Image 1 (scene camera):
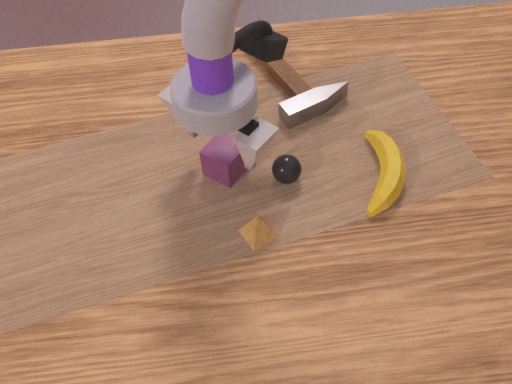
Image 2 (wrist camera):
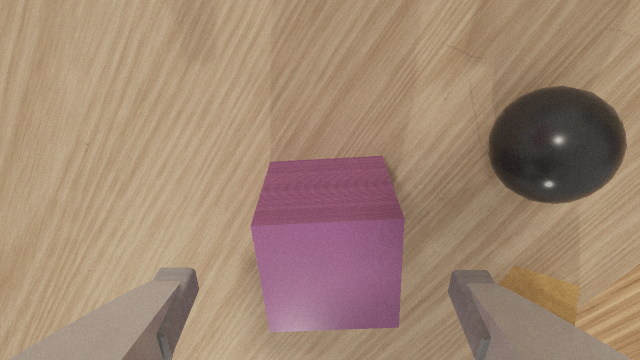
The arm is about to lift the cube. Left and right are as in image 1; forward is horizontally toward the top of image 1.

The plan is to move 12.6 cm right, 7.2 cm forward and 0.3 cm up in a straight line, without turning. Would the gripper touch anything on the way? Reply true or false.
false
